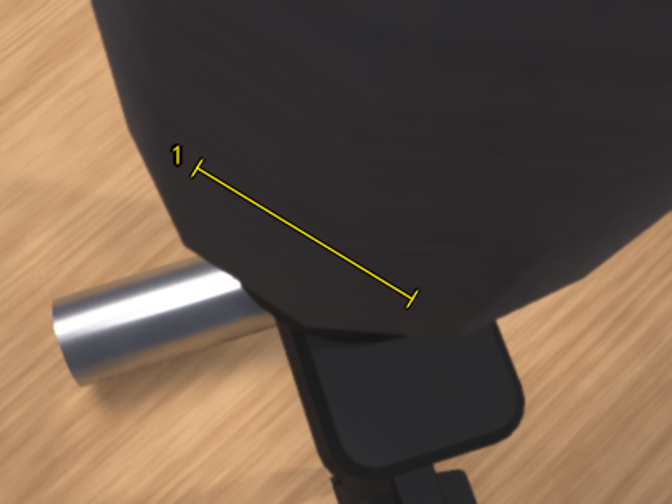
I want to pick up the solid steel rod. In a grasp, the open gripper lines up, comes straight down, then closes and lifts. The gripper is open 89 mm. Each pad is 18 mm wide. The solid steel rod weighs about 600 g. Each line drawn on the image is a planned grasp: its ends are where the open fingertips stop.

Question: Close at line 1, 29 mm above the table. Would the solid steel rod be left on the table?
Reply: Yes
